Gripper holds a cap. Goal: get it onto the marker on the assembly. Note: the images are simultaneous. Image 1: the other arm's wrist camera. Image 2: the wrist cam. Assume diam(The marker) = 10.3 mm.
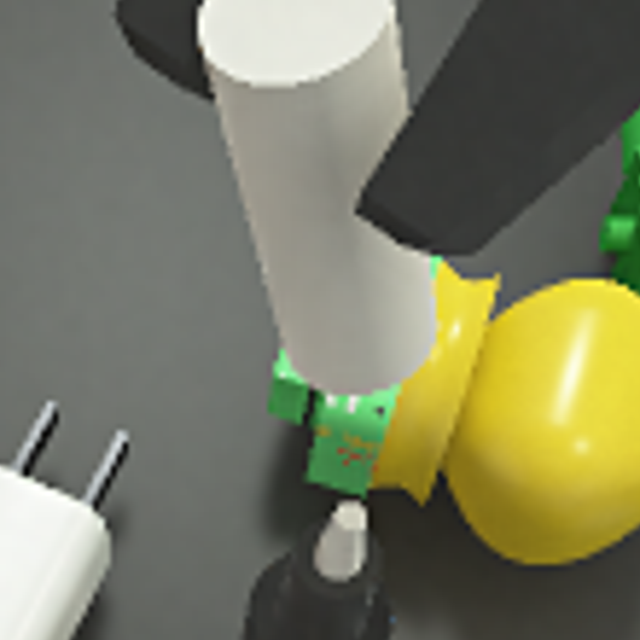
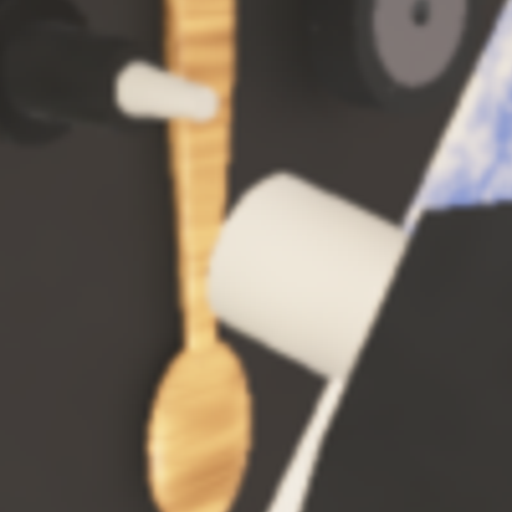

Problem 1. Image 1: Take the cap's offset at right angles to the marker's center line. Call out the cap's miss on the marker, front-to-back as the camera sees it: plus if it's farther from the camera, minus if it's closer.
+12 mm
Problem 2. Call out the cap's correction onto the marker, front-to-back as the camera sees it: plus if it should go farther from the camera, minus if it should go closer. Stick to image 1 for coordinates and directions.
-12 mm
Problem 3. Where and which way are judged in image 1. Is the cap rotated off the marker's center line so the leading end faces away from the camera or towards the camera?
Towards
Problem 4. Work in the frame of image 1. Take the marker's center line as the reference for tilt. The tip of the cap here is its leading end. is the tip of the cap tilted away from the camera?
no
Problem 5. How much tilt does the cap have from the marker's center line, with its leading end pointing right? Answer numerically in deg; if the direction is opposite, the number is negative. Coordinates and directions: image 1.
16
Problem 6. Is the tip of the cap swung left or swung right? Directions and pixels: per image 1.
It's swung right.
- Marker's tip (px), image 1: [350, 515]
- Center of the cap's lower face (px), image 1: [360, 334]
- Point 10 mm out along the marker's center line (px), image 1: [364, 469]
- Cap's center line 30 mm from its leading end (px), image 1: [311, 97]
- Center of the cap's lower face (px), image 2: [255, 247]
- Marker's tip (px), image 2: [206, 104]
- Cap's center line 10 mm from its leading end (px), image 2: [343, 292]
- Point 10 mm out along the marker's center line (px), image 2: [281, 119]
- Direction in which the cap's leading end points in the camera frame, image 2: [-0.83, -0.44, 0.35]
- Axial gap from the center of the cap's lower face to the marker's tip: 13 mm
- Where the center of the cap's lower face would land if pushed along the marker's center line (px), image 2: [155, 220]
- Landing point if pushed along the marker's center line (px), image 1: [342, 404]
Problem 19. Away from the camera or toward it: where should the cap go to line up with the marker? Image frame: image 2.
Away from it
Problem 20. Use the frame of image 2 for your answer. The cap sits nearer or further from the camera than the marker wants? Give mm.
Nearer, 3 mm.
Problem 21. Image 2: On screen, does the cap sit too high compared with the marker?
No
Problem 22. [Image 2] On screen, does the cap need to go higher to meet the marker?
Yes
